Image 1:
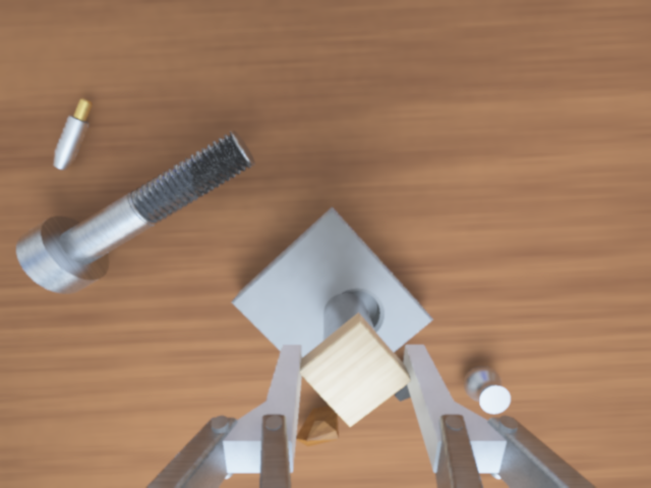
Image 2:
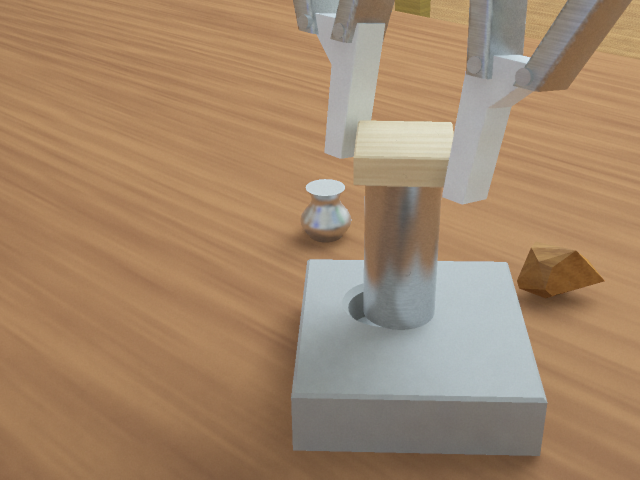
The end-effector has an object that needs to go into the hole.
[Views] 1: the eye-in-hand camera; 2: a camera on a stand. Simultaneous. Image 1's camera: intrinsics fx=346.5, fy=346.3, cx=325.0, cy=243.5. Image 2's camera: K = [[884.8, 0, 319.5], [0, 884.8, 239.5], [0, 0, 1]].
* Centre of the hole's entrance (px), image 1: (357, 314)
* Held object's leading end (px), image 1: (345, 314)
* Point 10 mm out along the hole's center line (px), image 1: (358, 322)
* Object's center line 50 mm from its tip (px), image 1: (353, 361)
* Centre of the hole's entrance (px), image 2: (385, 302)
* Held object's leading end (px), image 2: (398, 309)
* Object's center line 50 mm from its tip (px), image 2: (403, 170)
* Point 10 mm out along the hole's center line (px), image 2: (386, 277)
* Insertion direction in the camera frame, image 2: [0.01, 0.88, 0.47]
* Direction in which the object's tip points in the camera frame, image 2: [0.01, 0.88, 0.47]
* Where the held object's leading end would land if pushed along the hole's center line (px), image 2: (398, 310)
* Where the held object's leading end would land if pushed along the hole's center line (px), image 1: (345, 314)
